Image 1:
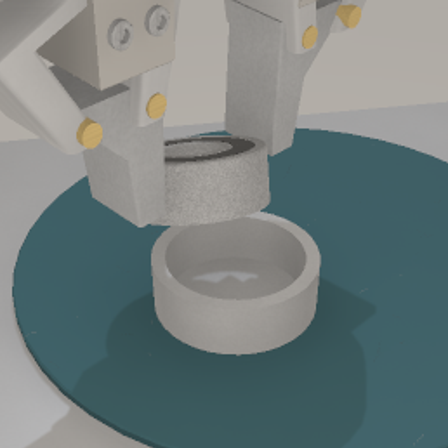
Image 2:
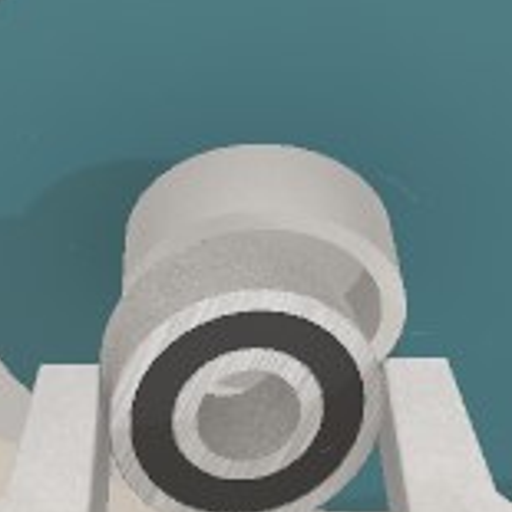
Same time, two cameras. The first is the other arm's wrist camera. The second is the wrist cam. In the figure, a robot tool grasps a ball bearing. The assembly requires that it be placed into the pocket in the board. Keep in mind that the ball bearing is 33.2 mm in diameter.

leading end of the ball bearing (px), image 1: (197, 205)
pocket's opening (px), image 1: (235, 255)
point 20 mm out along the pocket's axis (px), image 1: (236, 180)
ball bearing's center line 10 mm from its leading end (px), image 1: (193, 160)
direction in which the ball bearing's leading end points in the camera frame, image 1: [0.07, 0.88, 0.48]
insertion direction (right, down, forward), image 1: [-0.02, 0.69, 0.73]
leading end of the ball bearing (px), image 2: (228, 353)
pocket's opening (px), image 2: (262, 314)
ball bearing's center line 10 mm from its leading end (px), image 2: (244, 402)
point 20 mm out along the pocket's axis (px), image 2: (271, 439)
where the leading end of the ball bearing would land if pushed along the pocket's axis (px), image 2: (226, 278)
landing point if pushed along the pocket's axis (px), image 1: (199, 251)
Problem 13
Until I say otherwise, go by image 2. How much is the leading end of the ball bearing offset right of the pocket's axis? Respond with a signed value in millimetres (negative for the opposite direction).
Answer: -4.8
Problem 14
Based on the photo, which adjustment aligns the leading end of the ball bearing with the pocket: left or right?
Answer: right
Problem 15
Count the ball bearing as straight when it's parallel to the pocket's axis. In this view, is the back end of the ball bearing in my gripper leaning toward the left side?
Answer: No
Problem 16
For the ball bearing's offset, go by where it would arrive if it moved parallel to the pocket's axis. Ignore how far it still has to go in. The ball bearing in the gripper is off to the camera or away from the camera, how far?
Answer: To the camera, 7.5 mm.
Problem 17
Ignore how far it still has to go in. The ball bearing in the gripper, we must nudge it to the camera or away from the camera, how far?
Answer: Away from the camera, 7.5 mm.
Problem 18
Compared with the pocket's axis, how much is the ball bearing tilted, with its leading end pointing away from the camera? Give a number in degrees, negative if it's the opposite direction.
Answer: 16
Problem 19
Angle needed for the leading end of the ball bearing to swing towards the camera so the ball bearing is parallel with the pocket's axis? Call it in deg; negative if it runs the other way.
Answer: 16
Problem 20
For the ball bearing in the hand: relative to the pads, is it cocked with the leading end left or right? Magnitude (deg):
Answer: left, 10 deg
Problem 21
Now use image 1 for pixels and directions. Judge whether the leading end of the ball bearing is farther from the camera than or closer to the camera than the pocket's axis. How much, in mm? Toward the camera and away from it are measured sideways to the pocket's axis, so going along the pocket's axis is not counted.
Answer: farther, 1.8 mm
